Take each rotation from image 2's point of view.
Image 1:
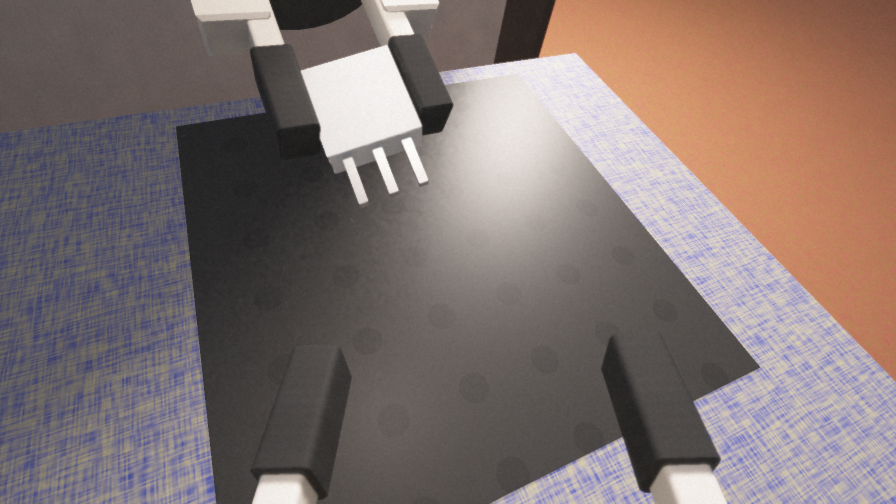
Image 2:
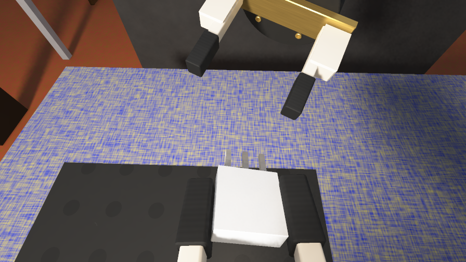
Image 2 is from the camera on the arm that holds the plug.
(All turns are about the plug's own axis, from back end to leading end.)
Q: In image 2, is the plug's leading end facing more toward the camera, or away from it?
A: Away
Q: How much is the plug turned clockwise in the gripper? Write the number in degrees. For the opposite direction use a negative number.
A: +15
